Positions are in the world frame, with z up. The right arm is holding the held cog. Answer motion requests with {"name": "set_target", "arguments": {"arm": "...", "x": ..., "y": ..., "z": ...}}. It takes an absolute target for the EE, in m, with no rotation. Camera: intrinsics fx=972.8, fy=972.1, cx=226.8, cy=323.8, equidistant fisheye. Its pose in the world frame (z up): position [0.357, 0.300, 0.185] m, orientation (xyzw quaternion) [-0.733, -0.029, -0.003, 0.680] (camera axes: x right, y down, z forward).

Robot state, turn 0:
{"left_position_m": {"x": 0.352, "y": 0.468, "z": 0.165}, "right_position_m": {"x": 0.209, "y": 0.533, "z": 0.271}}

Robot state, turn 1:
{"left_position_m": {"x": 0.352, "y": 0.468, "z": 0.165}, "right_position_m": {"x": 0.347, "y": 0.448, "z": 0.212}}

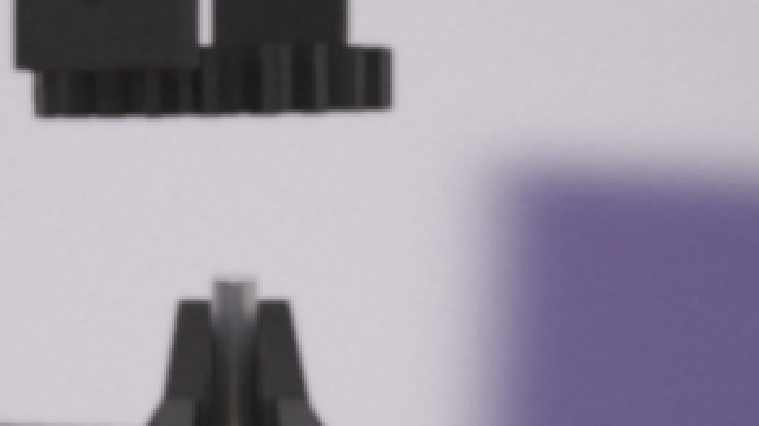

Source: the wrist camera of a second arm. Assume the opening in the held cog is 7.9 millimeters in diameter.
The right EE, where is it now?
{"x": 0.347, "y": 0.448, "z": 0.212}
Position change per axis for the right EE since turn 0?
{"x": 0.138, "y": -0.085, "z": -0.059}
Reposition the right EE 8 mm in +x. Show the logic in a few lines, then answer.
Now at {"x": 0.347, "y": 0.448, "z": 0.212}
Move by {"x": 0.008, "y": 0.000, "z": 0.000}
x: 0.347 + 0.008 = 0.355
y: 0.448 + 0.000 = 0.448
z: 0.212 + 0.000 = 0.212
Final answer: {"name": "set_target", "arguments": {"arm": "right", "x": 0.355, "y": 0.448, "z": 0.212}}
